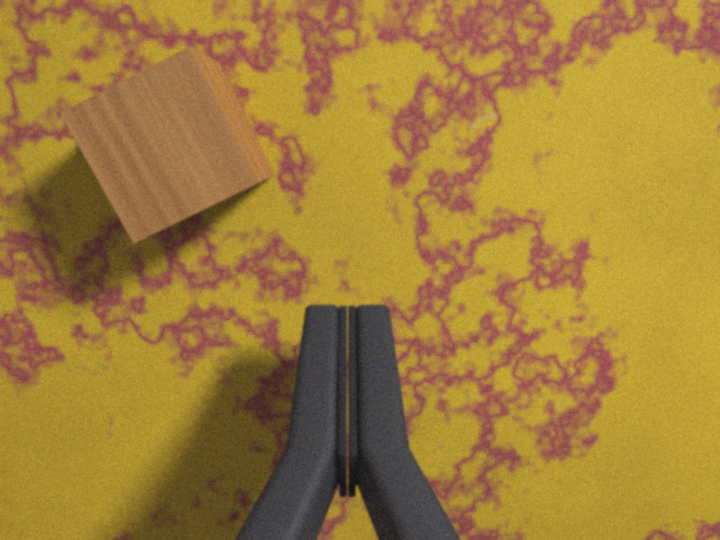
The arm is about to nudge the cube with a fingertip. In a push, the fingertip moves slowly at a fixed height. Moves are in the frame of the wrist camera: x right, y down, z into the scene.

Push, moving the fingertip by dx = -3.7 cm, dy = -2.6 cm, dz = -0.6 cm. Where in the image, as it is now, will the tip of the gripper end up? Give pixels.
[153, 197]

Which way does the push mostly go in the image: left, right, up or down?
left

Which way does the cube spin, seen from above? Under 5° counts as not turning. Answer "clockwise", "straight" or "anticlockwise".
clockwise
